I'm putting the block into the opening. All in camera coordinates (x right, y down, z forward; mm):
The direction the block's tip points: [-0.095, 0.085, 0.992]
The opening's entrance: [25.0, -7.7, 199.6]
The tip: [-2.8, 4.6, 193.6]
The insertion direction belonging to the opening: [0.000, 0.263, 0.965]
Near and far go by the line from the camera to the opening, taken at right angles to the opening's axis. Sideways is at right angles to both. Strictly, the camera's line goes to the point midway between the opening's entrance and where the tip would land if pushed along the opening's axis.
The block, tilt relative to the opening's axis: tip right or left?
Left
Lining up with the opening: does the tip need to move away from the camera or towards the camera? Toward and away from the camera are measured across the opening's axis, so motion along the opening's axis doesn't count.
Away
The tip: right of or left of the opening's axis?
Left
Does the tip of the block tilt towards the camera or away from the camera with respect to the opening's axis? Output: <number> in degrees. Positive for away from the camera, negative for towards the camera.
9
